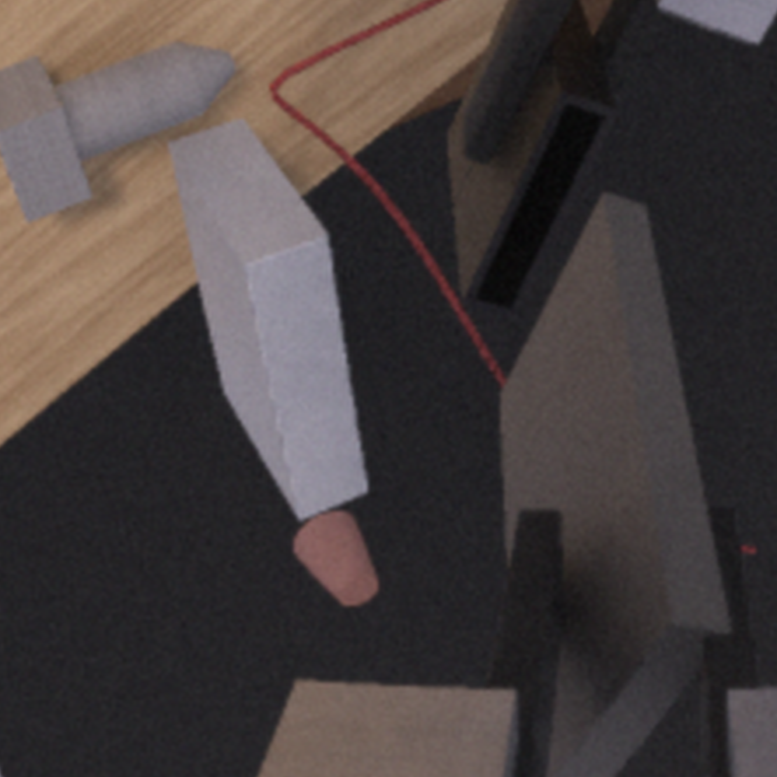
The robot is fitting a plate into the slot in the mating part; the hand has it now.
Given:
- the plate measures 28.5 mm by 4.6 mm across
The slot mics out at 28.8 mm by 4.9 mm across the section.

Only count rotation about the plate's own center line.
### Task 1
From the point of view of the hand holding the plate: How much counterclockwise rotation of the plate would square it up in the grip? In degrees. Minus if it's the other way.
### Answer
+25
